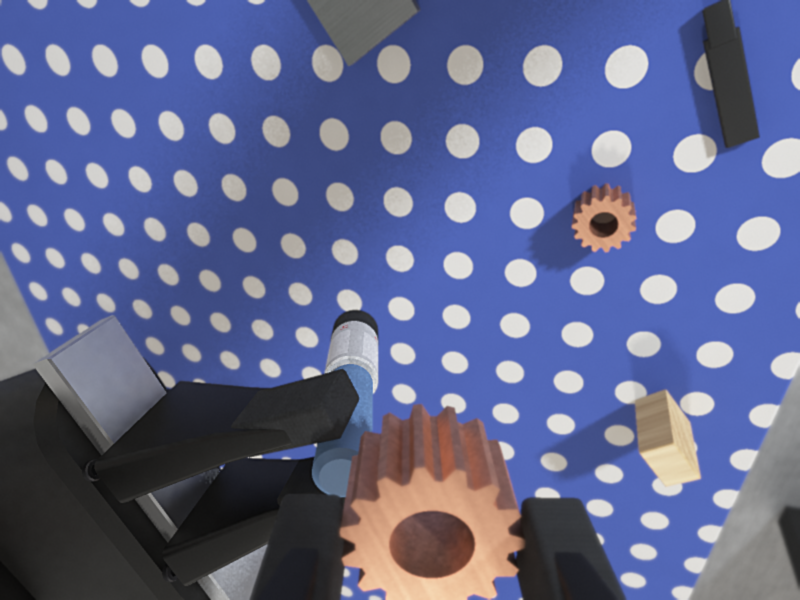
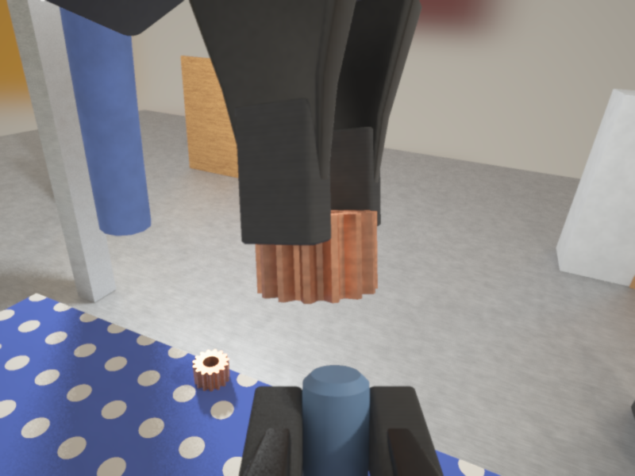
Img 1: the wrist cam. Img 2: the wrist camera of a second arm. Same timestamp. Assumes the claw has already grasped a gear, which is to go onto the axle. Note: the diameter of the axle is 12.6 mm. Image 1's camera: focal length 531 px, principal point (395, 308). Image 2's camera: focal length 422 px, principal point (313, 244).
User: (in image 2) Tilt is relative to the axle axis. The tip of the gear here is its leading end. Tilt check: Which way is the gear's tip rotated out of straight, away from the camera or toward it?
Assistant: The tip is rotated 3° away from the camera.
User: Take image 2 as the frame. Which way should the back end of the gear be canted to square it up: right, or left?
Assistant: It should be canted right.
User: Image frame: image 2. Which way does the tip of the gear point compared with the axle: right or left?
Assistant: Right
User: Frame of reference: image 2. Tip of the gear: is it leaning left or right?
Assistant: Right.
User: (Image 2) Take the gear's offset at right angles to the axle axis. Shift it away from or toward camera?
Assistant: Toward
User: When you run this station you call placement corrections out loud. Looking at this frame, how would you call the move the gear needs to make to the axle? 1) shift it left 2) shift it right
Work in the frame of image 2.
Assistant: 2
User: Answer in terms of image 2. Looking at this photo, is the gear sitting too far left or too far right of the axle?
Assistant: It's sitting too far left.
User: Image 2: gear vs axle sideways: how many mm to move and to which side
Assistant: 4 mm, right
